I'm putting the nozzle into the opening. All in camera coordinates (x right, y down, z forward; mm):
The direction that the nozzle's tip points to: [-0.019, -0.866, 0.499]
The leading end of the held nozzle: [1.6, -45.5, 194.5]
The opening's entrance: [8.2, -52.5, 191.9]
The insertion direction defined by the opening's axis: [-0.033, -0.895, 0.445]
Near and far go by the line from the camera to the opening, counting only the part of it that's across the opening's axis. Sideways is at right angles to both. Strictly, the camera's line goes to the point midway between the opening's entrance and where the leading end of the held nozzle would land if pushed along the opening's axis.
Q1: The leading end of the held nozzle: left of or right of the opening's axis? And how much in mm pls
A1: 7.1 mm left

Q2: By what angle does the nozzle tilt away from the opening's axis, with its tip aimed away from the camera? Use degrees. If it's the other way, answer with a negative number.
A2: 4

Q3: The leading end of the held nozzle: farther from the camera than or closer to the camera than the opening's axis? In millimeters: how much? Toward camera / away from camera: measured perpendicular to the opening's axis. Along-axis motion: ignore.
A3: 5.0 mm farther
